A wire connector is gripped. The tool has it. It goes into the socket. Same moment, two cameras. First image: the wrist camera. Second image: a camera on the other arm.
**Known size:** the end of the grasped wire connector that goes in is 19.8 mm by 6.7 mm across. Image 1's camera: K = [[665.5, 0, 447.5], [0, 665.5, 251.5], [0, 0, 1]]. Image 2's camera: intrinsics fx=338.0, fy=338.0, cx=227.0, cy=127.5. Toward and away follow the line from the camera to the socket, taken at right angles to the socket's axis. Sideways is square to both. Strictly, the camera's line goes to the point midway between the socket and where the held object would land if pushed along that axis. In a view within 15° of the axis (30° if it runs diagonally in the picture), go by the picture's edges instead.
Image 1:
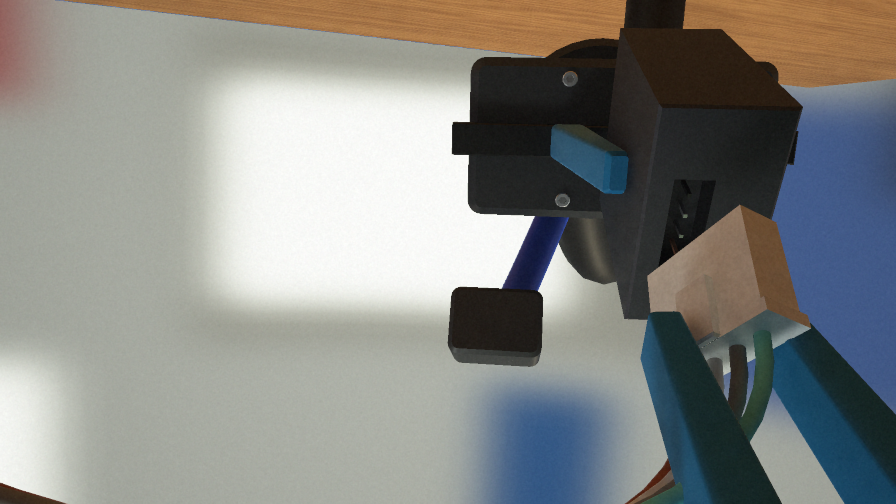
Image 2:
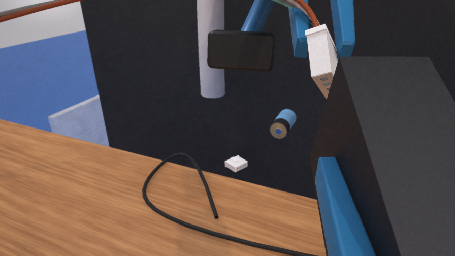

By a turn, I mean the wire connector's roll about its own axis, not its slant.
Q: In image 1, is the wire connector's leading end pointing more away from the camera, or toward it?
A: away
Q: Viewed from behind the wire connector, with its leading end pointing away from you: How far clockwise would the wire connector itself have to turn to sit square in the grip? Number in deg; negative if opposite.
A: -26.2
